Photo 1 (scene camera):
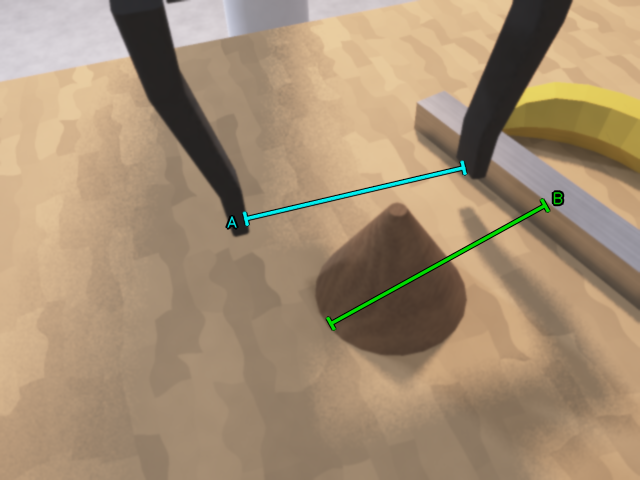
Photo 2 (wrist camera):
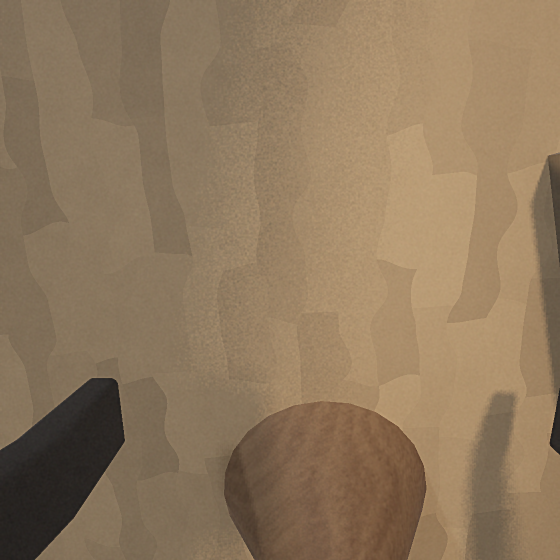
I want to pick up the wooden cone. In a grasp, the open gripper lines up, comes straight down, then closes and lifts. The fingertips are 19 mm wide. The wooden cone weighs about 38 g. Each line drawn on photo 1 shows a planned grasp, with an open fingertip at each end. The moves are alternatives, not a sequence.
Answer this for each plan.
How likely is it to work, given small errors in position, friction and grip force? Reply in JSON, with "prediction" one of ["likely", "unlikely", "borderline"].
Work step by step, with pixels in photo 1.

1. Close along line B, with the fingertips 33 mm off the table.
Open fingertips: (330, 323) and (545, 205)
Way in: clear.
The fingers overlap it by 5 mm from their tips.
They only catch its edge, so the first finger pushes it aside.
Answer: {"prediction": "unlikely"}

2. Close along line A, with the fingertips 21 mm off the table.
Open fingertips: (245, 218) and (463, 167)
Way in: clear.
Between the pads: nothing. They close 13 mm to the side of it.
Answer: {"prediction": "unlikely"}
